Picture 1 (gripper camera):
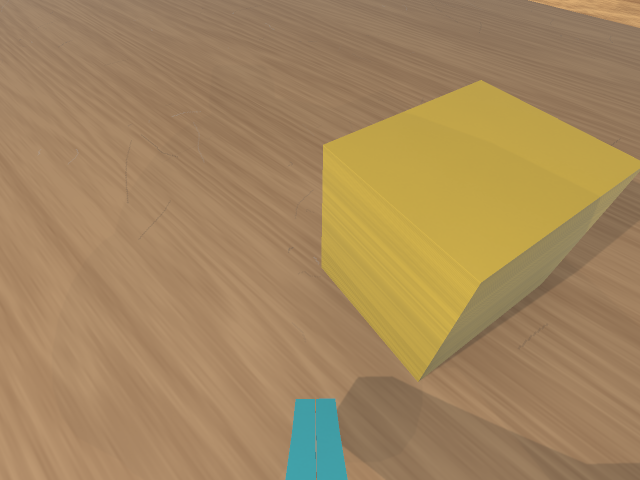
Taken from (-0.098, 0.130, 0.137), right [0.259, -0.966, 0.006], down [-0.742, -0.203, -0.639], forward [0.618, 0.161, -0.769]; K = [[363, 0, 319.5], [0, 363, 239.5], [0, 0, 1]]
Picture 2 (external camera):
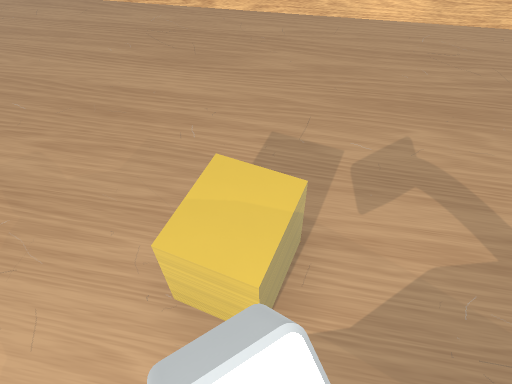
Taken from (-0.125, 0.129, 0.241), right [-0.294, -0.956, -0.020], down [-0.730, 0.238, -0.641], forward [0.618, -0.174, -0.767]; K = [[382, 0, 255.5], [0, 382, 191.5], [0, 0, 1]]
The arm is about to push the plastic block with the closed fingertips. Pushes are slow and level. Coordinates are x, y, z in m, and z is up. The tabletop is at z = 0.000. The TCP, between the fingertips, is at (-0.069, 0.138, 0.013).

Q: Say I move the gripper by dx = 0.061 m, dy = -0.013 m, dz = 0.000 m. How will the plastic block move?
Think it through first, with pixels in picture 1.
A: The push goes from (315, 417) to (385, 272).
In picture 1, it goes mostly up.
The center of mass is at (450, 226). Projected to the push's height, it's at (437, 257).
The push's line passes left of the center of mass.
Pushing up, left of the center of mass, turns it clockwise.
Answer: It slides, and turns clockwise by about 10° (seen from above).

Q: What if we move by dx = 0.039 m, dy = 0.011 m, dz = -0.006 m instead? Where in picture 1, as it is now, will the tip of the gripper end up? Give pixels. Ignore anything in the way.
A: (315, 311)

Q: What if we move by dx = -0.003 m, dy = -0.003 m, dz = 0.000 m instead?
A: (324, 430)

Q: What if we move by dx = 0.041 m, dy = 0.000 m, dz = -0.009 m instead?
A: (342, 317)

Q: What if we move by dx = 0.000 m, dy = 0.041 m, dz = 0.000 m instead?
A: (197, 383)

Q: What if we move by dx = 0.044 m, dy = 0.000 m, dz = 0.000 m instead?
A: (345, 299)
